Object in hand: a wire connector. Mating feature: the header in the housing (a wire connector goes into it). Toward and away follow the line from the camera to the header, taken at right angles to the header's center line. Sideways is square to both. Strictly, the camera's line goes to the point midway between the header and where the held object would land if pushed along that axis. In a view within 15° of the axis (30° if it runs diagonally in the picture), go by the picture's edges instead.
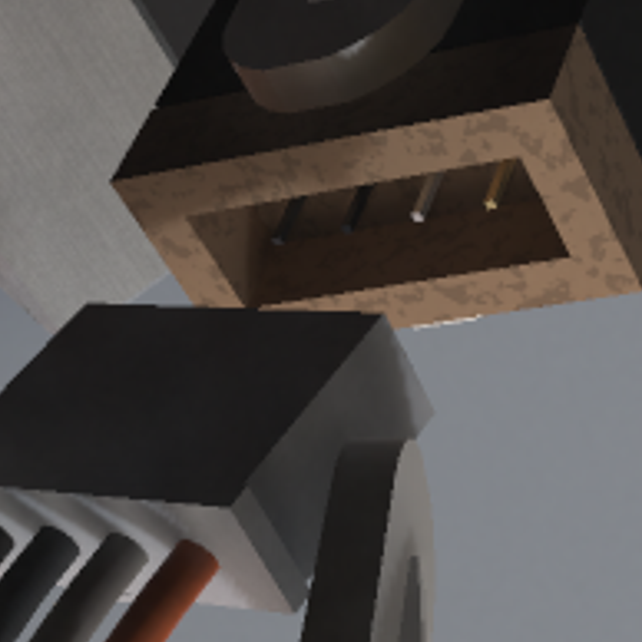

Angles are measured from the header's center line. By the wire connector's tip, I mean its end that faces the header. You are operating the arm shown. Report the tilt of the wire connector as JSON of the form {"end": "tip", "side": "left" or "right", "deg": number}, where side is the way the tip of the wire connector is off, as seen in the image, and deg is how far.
{"end": "tip", "side": "right", "deg": 13}
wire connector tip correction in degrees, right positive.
-13
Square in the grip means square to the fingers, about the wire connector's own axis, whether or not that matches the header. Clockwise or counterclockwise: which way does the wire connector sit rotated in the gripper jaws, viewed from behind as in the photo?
Counterclockwise
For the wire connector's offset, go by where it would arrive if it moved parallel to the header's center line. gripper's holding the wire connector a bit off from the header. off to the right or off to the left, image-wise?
to the left
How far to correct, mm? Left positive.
-4.0 mm
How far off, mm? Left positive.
4.0 mm
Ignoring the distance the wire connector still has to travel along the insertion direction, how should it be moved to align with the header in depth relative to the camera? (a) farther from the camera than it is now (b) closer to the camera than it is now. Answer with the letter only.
b
